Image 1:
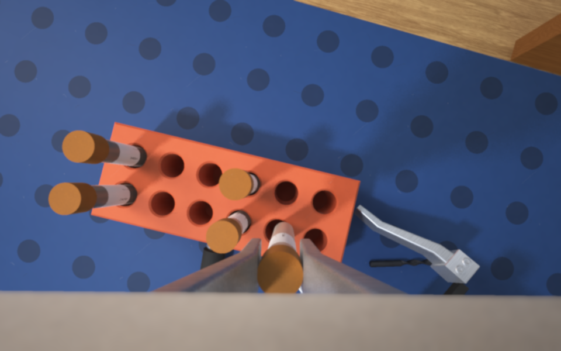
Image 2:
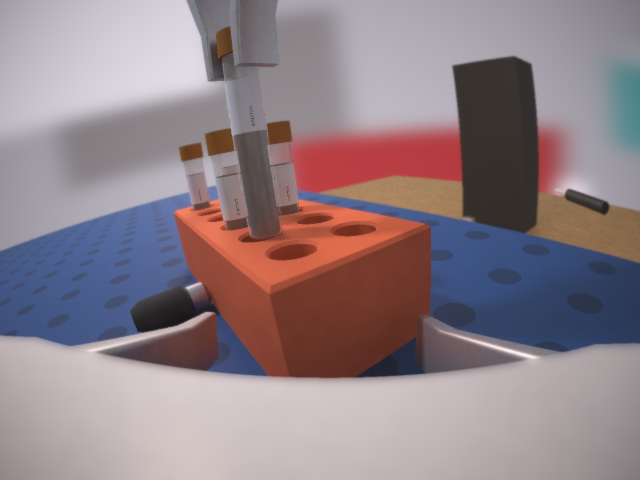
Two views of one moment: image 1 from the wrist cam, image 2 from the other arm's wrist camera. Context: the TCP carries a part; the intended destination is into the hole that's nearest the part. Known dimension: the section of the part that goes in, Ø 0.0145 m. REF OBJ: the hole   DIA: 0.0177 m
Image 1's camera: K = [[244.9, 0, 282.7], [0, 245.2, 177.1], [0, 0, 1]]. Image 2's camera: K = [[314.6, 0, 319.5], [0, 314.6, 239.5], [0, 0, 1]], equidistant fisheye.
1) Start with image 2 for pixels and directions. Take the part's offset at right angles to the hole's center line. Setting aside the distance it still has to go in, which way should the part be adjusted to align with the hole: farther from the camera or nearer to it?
Farther
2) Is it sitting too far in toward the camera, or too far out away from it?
Too far in toward the camera
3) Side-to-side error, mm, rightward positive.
2.8 mm
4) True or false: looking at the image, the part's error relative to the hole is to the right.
True
